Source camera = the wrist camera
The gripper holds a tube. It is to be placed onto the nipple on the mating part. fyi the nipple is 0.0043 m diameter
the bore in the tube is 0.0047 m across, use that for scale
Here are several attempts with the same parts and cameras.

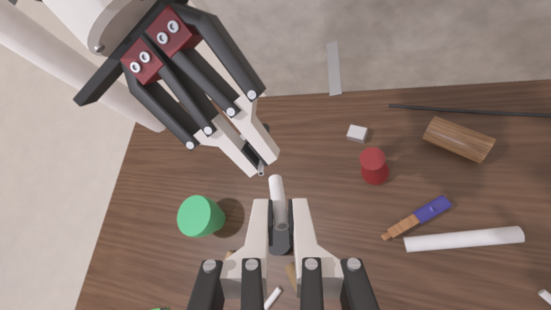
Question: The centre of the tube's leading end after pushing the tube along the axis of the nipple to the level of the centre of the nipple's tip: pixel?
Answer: (275, 170)
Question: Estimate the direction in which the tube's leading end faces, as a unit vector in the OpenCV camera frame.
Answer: [-0.11, -0.68, 0.72]

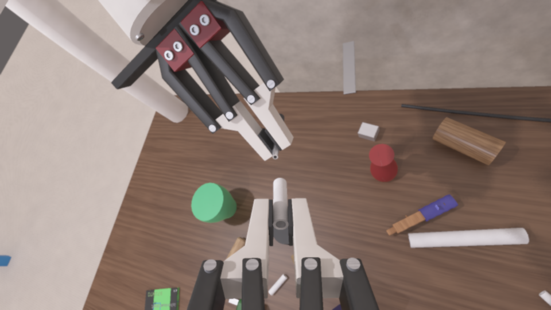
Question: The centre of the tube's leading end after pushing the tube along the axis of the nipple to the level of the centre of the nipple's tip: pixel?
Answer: (282, 157)
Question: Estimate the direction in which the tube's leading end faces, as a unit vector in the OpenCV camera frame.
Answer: [0.00, -0.56, 0.83]

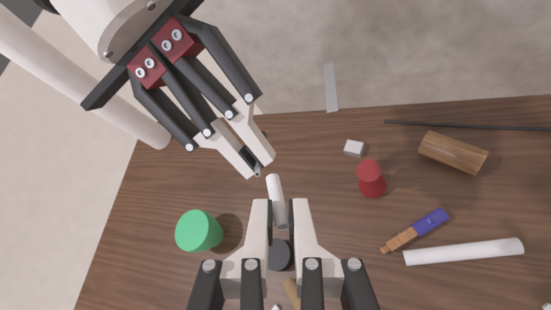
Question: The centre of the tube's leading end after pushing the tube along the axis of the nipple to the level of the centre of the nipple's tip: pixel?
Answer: (272, 166)
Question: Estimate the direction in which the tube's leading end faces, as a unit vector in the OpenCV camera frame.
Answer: [-0.17, -0.72, 0.68]

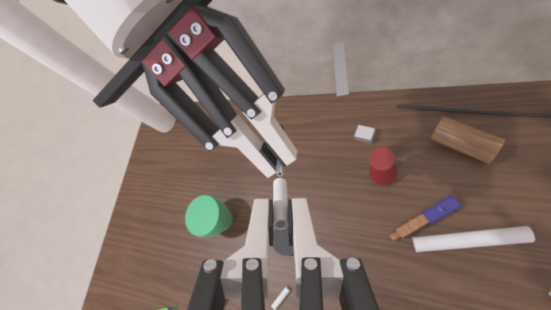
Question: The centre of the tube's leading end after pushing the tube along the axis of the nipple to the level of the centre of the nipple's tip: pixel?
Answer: (279, 174)
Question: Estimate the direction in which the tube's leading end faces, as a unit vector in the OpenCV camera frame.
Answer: [0.00, -0.56, 0.83]

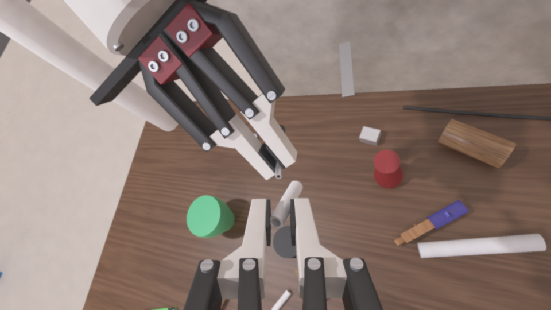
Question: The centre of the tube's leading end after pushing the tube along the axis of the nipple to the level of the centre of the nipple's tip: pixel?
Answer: (296, 181)
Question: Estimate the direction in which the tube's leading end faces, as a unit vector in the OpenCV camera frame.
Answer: [0.38, -0.48, 0.79]

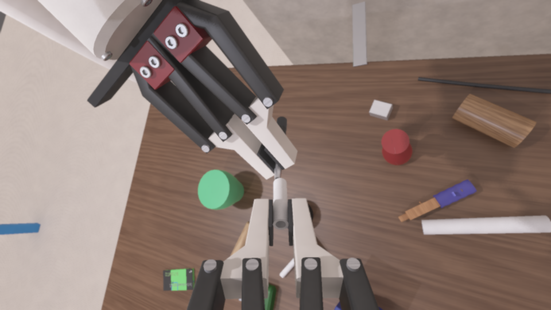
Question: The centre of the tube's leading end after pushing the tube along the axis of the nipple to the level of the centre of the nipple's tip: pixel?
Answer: (280, 178)
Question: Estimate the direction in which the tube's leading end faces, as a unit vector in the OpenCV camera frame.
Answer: [0.00, -0.56, 0.83]

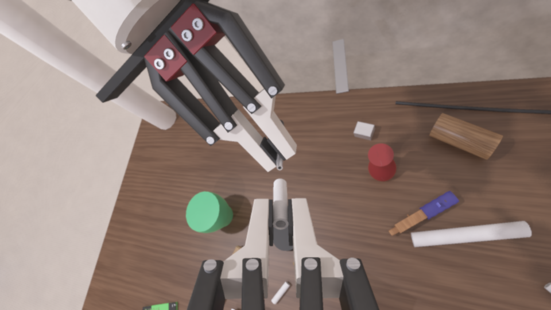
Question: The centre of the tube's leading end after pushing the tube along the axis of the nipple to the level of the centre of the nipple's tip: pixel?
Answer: (279, 170)
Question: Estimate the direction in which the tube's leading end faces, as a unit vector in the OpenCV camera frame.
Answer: [0.01, -0.54, 0.84]

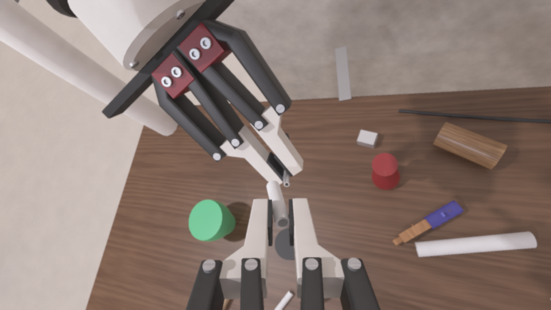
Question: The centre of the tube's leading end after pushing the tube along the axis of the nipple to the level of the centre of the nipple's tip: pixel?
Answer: (273, 178)
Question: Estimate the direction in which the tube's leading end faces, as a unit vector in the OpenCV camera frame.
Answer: [-0.16, -0.48, 0.86]
